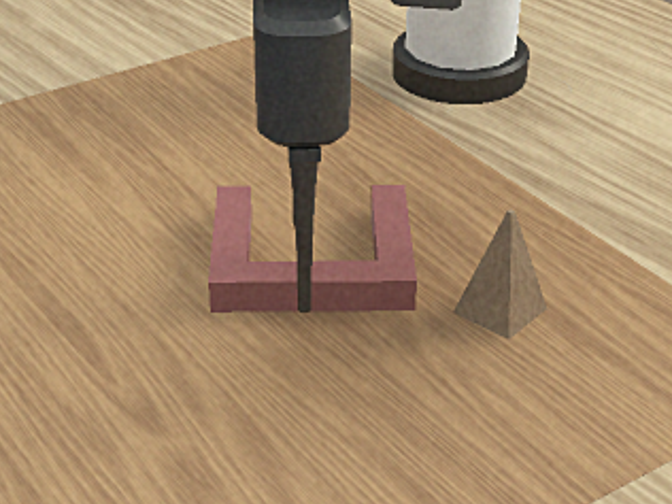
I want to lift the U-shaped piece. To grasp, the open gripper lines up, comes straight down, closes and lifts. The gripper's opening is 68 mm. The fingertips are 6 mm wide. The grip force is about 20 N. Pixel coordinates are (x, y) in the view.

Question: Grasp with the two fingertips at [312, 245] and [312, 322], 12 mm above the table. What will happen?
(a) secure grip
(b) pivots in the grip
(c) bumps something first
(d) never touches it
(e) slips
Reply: a
